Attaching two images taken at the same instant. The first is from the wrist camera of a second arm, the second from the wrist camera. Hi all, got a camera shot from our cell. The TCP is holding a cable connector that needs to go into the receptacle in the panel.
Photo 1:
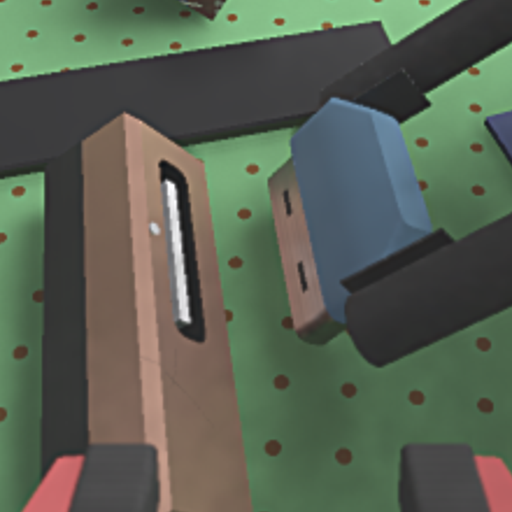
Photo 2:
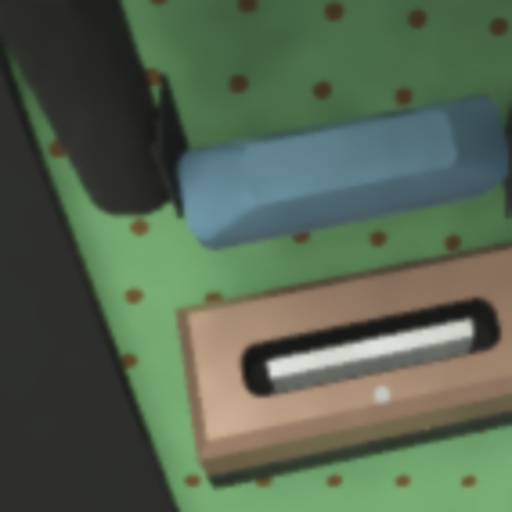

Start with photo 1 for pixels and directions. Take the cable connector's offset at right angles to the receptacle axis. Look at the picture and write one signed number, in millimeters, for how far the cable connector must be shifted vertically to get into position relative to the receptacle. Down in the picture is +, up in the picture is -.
-10.9 mm
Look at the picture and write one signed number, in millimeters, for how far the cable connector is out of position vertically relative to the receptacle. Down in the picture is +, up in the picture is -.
+10.9 mm
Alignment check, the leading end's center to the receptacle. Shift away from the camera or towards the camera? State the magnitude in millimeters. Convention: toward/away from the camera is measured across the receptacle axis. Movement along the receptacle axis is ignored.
14.5 mm towards
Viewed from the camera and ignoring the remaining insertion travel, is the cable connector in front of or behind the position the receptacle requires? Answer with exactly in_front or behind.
behind
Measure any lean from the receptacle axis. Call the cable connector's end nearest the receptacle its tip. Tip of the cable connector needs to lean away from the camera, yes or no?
No
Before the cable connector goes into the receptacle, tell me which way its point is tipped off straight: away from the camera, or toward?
Away
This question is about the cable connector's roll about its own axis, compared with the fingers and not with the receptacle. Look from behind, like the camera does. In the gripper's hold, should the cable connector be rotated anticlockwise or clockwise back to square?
It should be rotated clockwise by 12 degrees.
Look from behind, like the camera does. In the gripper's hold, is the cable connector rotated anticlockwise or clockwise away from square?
It's rotated anticlockwise by 12 degrees.
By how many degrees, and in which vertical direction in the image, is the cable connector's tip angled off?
9° down
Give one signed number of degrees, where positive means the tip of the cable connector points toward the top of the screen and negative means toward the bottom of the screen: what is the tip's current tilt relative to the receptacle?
-9
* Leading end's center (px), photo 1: (294, 256)
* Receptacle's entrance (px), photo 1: (181, 245)
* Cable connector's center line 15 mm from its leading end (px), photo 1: (351, 208)
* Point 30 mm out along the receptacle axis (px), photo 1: (334, 154)
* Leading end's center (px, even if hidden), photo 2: (337, 193)
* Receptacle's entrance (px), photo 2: (371, 346)
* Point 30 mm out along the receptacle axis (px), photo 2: (371, 265)
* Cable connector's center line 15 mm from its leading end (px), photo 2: (343, 174)
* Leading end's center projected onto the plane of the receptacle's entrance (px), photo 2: (339, 222)
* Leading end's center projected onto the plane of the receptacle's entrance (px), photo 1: (249, 281)
